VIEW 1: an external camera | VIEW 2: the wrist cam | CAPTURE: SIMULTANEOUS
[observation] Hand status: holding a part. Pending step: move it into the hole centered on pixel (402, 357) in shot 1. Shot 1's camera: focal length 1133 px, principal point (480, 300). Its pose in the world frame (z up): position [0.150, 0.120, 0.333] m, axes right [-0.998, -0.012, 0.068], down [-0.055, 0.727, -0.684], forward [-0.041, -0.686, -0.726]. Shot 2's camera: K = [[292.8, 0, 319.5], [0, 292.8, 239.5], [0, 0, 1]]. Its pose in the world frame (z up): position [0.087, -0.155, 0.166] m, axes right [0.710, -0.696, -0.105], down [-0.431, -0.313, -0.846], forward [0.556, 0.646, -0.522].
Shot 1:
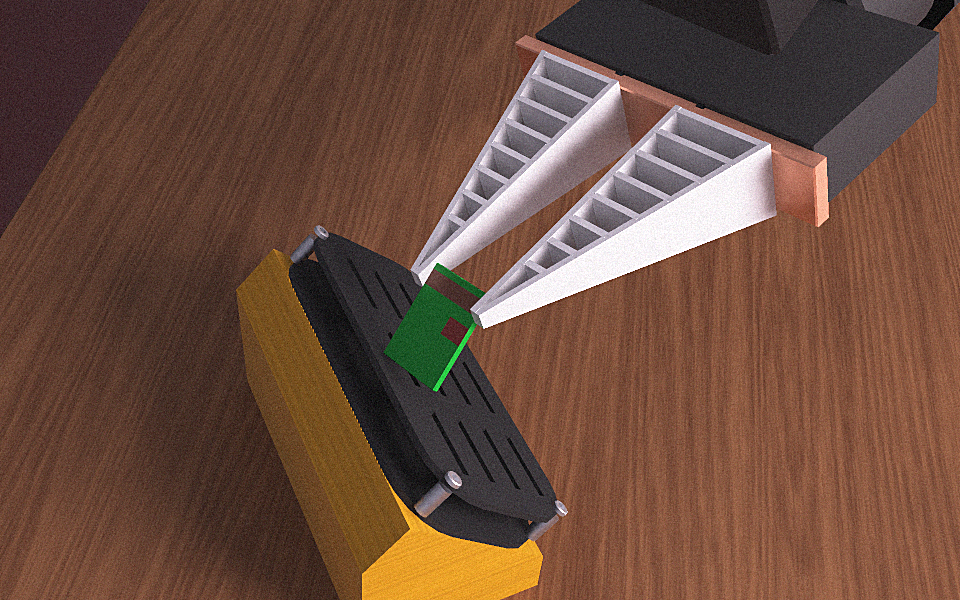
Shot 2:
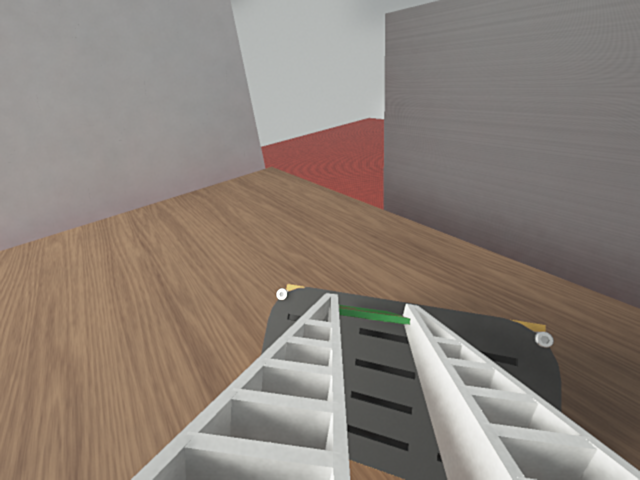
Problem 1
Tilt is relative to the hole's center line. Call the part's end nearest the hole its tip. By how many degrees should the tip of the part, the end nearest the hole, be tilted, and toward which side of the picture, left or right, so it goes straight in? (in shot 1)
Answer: 14.0° to the left

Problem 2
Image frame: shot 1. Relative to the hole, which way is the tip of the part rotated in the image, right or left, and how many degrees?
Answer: Right, 14.0 degrees

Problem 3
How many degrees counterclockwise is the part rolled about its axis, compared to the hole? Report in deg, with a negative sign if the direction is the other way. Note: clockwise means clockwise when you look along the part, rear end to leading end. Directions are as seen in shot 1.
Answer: 1.6

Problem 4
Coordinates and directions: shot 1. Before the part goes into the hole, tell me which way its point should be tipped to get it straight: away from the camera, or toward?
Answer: Away

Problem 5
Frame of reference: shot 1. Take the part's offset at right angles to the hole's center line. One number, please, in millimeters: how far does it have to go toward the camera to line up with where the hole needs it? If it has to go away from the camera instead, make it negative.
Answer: -15.0 mm
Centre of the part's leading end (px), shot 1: (409, 372)
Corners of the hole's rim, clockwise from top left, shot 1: (384, 329), (390, 331), (421, 387), (415, 385)
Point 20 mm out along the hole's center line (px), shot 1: (445, 314)
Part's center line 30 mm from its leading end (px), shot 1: (461, 285)
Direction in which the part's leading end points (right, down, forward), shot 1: [-0.51, 0.86, 0.05]
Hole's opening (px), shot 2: (388, 336)
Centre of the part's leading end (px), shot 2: (358, 309)
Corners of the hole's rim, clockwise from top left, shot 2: (359, 327), (419, 339), (418, 346), (358, 334)
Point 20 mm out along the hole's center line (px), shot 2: (382, 340)
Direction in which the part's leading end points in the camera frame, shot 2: [-0.02, 0.17, 0.99]
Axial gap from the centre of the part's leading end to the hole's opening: 4.1 mm
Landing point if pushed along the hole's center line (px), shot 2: (360, 310)
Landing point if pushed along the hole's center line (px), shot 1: (400, 381)
